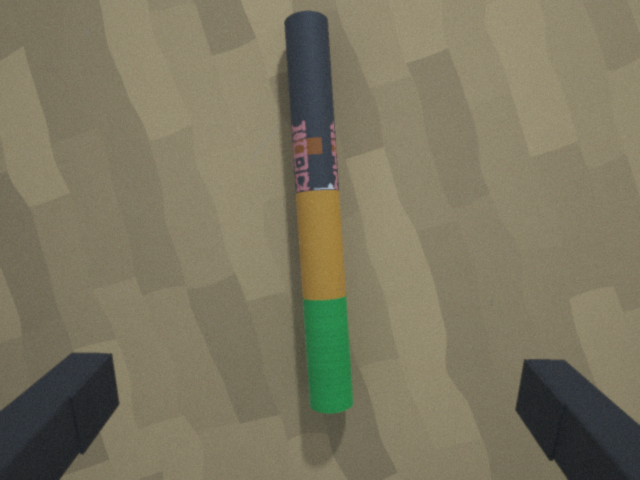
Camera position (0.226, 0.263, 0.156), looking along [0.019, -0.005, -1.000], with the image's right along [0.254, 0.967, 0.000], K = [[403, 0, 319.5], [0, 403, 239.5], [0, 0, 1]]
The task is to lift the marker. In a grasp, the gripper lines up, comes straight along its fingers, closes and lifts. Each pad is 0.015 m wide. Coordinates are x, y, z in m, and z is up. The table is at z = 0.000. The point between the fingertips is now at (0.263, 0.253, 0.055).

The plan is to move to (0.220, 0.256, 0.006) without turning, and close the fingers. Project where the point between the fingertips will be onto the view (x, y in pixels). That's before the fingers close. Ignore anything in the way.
(298, 220)

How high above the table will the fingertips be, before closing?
0.006 m

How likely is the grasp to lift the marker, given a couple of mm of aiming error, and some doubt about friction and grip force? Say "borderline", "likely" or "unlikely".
likely

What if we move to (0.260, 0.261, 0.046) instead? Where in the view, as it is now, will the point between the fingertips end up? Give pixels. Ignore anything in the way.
(343, 354)

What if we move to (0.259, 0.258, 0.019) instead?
(329, 328)
